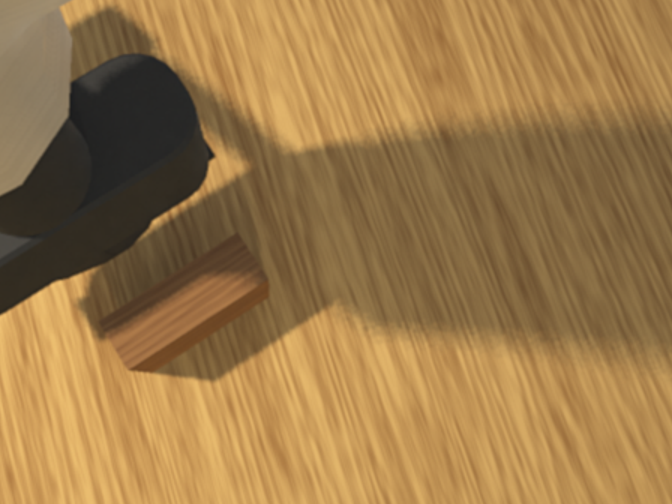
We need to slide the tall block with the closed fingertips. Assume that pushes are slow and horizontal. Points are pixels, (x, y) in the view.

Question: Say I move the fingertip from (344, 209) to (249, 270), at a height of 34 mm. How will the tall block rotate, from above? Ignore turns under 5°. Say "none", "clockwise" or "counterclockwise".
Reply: none

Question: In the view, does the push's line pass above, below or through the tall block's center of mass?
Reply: Through it

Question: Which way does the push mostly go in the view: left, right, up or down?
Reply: left
